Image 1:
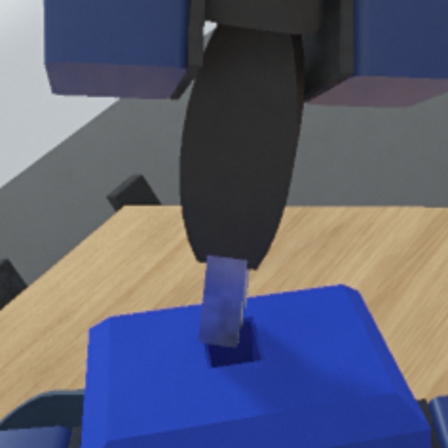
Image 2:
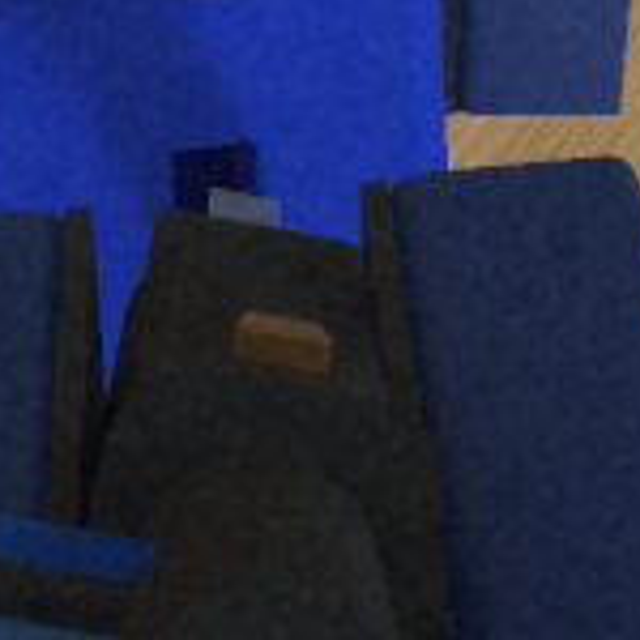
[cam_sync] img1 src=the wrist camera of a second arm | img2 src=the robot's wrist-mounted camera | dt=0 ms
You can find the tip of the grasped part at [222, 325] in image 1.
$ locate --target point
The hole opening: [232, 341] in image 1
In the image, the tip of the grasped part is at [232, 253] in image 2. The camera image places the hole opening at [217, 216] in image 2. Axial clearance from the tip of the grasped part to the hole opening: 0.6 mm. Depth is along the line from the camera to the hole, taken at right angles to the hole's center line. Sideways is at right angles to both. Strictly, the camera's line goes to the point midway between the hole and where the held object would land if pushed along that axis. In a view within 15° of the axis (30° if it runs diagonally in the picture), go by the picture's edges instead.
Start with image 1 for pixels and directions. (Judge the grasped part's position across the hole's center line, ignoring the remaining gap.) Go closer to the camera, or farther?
Closer.
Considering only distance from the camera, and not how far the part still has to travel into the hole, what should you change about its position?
Move it closer to the camera
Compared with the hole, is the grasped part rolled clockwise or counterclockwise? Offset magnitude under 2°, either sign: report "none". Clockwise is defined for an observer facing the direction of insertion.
Clockwise
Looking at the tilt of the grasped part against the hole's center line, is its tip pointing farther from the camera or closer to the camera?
Farther
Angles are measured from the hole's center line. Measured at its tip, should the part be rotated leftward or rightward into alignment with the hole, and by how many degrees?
Rightward, 8°
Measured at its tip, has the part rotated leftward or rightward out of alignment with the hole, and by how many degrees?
Leftward, 8°
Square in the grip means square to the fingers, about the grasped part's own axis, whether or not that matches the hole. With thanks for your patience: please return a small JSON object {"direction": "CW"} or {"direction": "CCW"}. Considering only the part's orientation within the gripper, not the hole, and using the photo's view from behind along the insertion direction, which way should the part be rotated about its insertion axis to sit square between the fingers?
{"direction": "CCW"}
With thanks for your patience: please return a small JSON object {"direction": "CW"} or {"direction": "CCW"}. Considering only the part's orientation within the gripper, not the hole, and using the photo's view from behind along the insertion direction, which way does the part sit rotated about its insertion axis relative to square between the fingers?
{"direction": "CW"}
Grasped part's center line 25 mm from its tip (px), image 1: [255, 37]
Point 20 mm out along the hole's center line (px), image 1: [218, 101]
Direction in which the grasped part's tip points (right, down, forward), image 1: [-0.13, 0.95, 0.29]
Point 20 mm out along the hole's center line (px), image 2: [296, 397]
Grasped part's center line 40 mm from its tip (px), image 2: [249, 586]
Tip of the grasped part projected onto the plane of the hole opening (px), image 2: [230, 248]
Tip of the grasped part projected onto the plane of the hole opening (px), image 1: [222, 332]
